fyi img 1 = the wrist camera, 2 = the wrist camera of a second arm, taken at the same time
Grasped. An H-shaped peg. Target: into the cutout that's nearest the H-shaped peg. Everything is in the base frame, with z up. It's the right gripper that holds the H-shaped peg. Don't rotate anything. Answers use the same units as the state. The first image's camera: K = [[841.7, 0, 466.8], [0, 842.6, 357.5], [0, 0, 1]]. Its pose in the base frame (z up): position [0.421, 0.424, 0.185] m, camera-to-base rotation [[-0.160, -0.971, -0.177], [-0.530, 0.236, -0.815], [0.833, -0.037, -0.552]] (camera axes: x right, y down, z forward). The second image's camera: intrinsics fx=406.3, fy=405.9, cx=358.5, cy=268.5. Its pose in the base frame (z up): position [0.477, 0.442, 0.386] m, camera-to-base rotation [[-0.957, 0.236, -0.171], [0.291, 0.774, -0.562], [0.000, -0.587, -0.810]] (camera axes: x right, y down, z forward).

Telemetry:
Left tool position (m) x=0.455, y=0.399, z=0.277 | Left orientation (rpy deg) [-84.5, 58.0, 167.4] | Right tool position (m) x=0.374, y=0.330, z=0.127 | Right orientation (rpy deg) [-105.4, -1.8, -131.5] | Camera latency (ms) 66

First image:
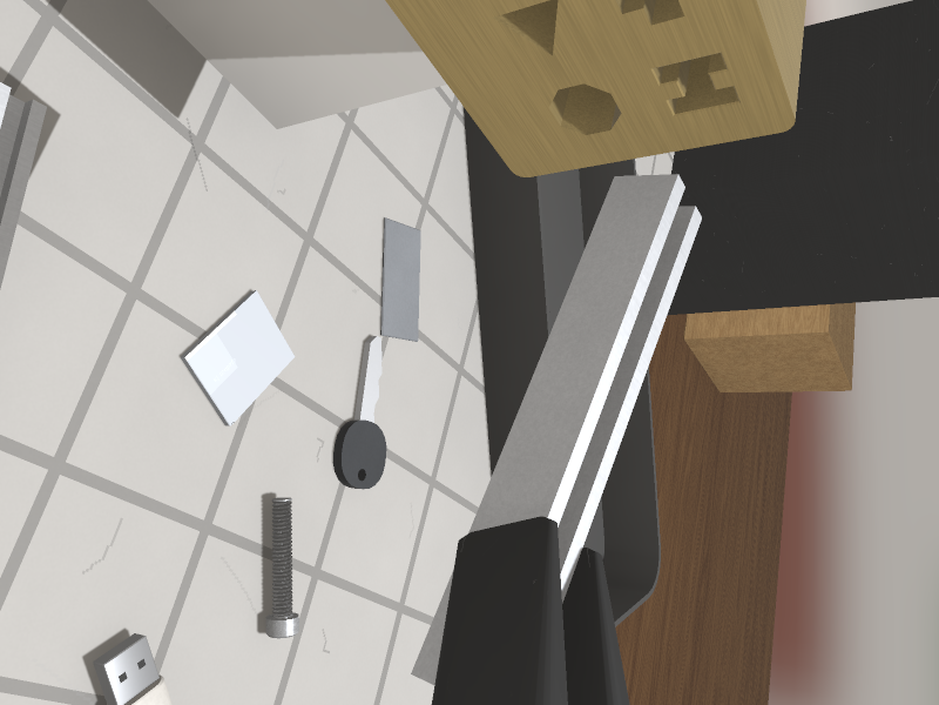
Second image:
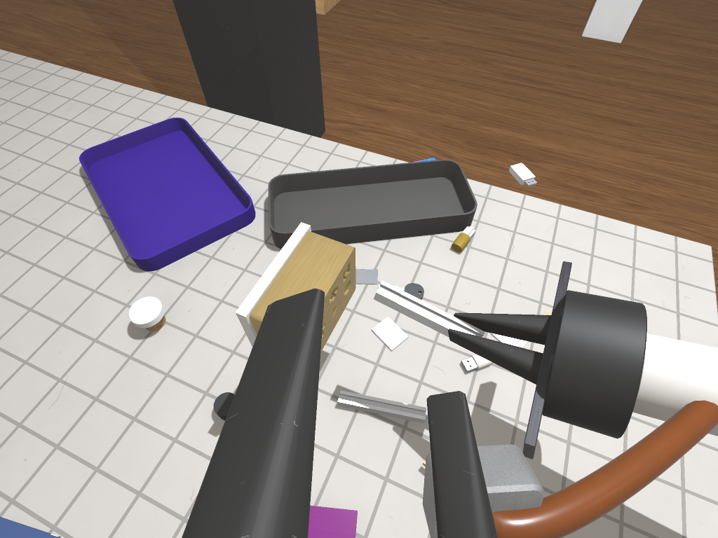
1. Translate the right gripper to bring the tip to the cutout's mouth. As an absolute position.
x=0.392, y=0.309, z=0.129
